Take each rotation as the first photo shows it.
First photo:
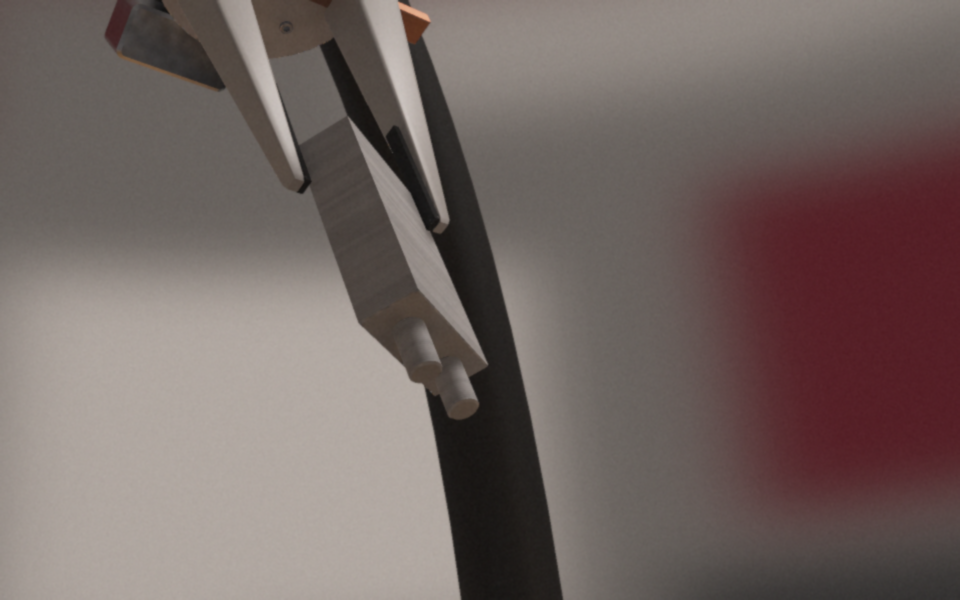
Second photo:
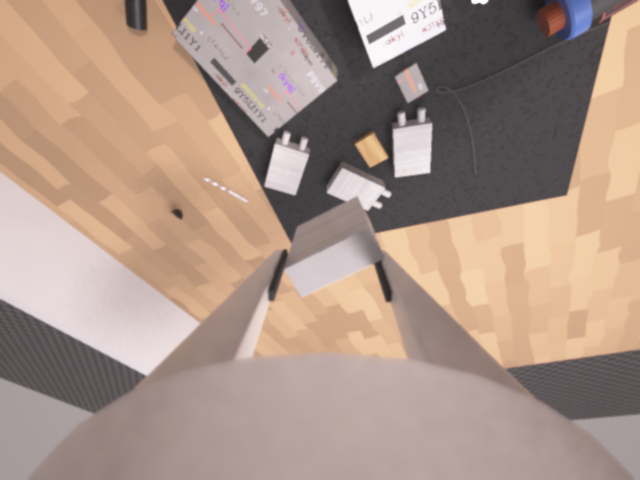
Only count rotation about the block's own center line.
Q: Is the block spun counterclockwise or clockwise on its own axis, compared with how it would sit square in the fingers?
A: clockwise
